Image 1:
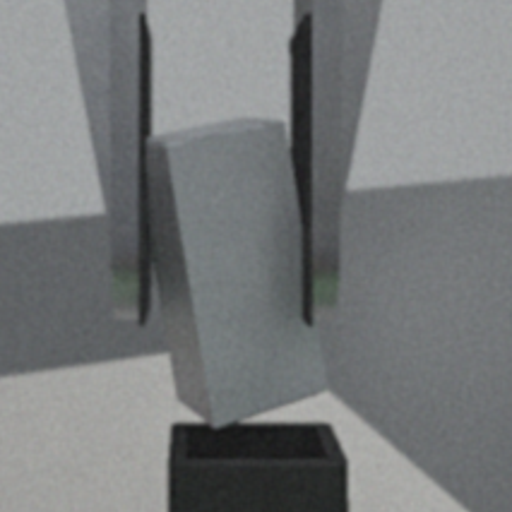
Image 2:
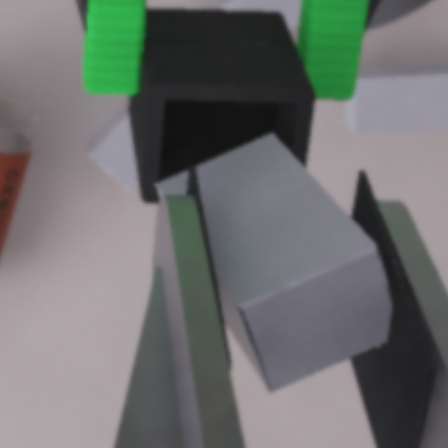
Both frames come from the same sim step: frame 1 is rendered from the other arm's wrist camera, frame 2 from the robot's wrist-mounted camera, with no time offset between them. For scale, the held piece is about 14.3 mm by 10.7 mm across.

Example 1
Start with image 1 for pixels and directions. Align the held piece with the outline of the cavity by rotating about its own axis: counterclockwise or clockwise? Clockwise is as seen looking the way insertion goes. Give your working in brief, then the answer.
Across its tip, its midline runs from [195, 416] to [304, 380]
Matched to the cavity, that would run from [190, 408] to [312, 388]
So it's rolled about 23° counterclockwise
=> Clockwise
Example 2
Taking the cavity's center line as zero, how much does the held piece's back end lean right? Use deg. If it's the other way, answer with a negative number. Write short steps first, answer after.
Tip at [251, 398]
30 mm back along its center line: [209, 143]
If it were straight, that would be at [251, 138]
The difference has a component of 41.3 px left
At about 8.74 px/mm, that's 41.3 / 8.74 = 4.7 mm
Its back end leans asin(4.7 / 30) = 9° that way, so its tip points right
=> -9
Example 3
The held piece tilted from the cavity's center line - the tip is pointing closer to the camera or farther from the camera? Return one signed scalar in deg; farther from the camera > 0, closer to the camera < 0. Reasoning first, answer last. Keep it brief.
If it were straight, the held piece would be seen about 75° from end-on
It's seen about 69° from end-on
Its back end leans 75 - 69 = 6° closer to the camera, so its tip points farther from the camera
=> 6
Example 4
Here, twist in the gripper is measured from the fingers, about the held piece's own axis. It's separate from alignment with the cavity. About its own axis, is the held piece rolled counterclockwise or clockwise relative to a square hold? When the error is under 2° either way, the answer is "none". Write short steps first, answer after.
Across its tip, its midline runs from [195, 416] to [304, 380]
Square in the fingers, that would run from [190, 407] to [312, 388]
So it's rolled about 23° counterclockwise
=> Counterclockwise
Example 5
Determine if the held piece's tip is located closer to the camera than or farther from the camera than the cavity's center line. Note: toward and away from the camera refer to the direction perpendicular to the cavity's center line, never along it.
Farther
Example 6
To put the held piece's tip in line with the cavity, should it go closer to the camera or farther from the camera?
Closer
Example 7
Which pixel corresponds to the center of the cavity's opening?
[254, 442]
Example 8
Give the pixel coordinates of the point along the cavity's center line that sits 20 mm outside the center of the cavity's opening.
[254, 262]
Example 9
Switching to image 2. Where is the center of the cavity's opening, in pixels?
[226, 147]
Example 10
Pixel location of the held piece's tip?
[227, 197]
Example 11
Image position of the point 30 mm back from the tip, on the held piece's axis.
[317, 314]
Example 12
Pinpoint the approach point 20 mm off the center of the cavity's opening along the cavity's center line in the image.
[249, 232]
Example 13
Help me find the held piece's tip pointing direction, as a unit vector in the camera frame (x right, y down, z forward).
[-0.18, -0.41, 0.90]
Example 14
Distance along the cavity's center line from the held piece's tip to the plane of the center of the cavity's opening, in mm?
3.7 mm
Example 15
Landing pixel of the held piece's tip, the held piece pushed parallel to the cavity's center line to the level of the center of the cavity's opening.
[223, 182]
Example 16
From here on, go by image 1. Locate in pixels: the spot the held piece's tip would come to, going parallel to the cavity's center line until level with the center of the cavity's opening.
[251, 430]
